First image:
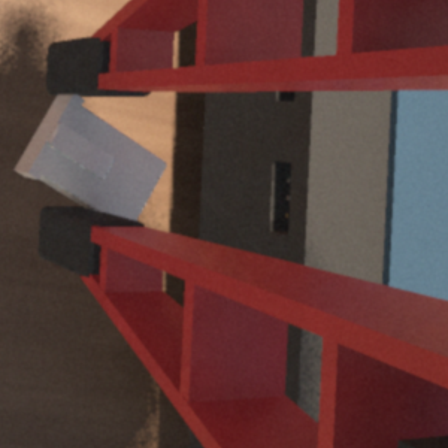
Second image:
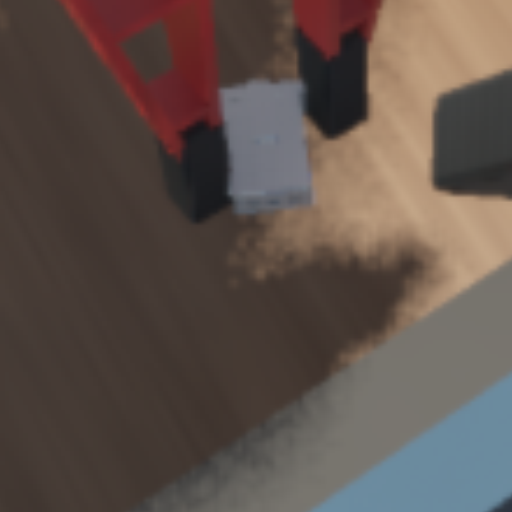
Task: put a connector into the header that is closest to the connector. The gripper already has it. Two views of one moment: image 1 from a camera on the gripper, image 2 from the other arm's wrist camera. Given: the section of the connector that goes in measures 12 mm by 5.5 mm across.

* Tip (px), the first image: [142, 196]
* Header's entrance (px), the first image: [280, 197]
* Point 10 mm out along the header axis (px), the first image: [229, 196]
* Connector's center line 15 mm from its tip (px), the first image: [65, 145]
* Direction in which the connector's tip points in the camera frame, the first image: [0.78, 0.52, 0.34]
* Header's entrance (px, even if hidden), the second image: [390, 365]
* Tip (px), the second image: [273, 202]
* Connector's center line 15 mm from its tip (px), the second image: [262, 118]
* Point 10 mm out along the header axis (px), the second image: [349, 317]
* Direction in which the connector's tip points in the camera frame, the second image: [0.16, 0.89, -0.43]
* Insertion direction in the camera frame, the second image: [0.62, 0.71, -0.35]
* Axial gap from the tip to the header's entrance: 29.4 mm
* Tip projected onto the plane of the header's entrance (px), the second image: [392, 340]
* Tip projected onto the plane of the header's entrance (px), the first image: [304, 198]
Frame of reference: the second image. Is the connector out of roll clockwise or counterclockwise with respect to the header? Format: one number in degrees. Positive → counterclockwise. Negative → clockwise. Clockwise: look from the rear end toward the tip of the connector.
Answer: 0.0
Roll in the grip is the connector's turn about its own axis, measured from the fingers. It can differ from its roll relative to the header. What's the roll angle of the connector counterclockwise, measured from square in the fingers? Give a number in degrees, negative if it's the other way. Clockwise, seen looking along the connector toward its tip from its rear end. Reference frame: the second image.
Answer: -0.5
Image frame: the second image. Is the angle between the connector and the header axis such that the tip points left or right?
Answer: Left
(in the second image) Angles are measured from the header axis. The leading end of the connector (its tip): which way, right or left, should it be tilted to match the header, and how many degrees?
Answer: Right, 28.1°
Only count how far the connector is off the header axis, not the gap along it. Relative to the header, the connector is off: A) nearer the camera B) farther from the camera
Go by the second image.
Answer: A
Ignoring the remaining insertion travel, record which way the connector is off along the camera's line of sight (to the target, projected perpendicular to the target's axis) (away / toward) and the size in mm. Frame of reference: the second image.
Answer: Toward, 6.6 mm
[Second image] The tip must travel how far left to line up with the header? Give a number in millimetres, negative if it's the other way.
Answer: 2.6
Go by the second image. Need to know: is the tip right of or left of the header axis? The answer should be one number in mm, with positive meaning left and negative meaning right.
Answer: -2.6
